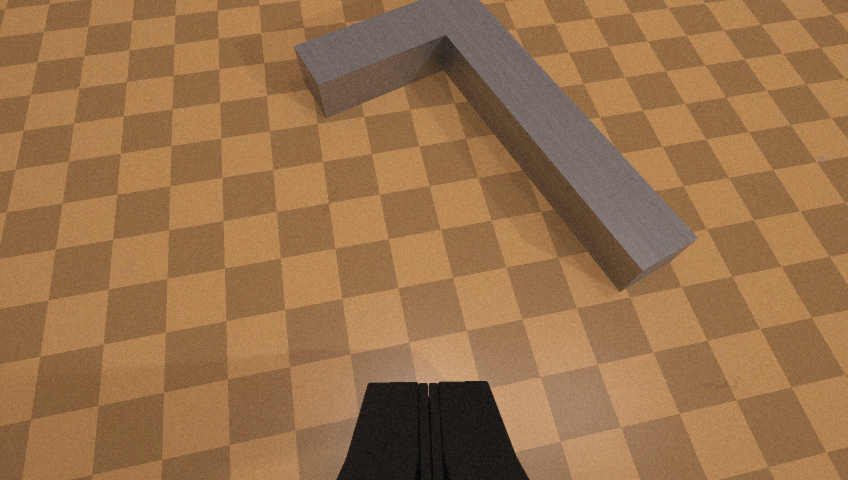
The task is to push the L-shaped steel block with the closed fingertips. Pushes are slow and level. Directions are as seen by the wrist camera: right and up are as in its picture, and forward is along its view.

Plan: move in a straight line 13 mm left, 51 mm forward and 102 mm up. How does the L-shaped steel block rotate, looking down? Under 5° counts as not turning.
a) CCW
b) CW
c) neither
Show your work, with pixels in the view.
The push goes from (428, 400) to (384, 7).
In the view, it goes mostly up.
The center of mass is at (485, 101). Projected to the push's height, it's at (484, 106).
The push's line passes left of the center of mass.
Pushing up, left of the center of mass, turns it clockwise.
Answer: b
